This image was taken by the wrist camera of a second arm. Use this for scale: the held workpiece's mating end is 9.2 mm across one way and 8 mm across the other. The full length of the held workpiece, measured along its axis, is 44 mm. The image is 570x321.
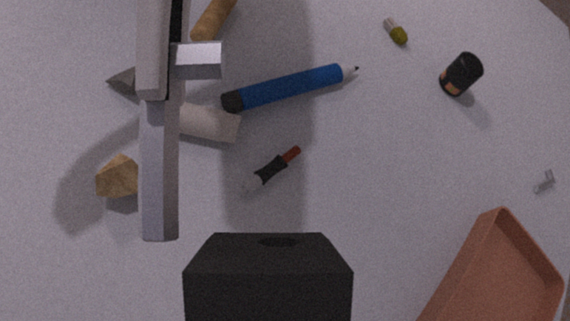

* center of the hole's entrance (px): (278, 241)
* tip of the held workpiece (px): (158, 239)
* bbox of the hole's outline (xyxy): [257, 237, 300, 246]
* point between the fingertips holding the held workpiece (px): (163, 103)
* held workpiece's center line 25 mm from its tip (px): (159, 123)
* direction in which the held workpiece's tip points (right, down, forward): [0.00, 1.00, -0.04]
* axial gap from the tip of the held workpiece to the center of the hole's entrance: 0.0 cm
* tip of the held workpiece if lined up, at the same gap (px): (279, 240)
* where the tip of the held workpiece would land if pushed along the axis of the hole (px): (158, 241)
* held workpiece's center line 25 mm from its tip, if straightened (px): (156, 122)
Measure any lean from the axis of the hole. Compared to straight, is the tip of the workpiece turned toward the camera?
Yes
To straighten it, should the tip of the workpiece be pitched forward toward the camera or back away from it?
The tip should be pitched back away from the camera.
